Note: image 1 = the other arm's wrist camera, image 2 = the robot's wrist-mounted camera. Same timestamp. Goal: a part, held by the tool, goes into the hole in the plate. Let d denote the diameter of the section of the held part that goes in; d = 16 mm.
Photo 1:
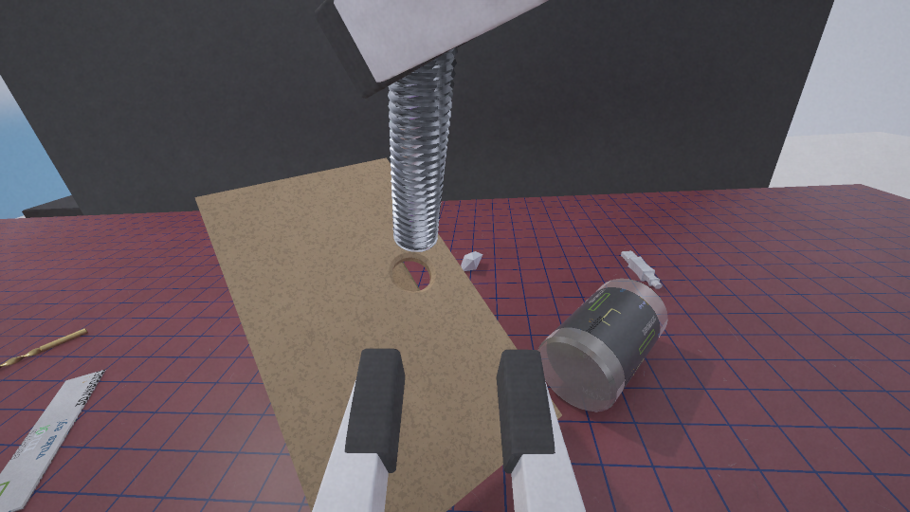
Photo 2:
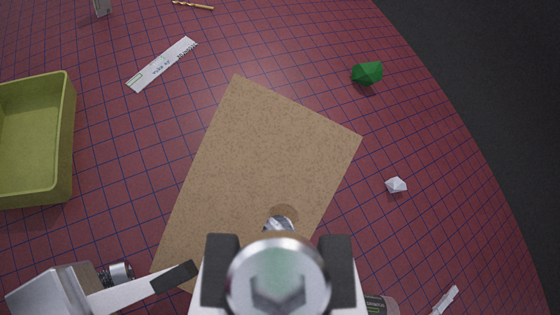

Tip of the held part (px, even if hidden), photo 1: [415, 237]
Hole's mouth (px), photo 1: [412, 272]
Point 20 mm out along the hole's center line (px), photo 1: [421, 244]
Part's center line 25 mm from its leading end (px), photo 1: [417, 181]
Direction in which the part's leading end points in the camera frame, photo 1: [-0.11, 0.64, 0.76]
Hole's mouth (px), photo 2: [282, 219]
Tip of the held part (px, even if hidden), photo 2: [278, 229]
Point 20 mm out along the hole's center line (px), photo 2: [283, 230]
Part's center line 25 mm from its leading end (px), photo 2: [278, 238]
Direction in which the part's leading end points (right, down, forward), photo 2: [-0.01, 0.08, 1.00]
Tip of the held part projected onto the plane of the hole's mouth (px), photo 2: [278, 215]
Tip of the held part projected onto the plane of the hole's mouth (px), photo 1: [405, 272]
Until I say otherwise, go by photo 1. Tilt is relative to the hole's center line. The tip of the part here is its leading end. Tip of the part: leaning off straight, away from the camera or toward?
Toward
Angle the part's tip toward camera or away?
away
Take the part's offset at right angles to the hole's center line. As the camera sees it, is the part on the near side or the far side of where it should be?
the near side
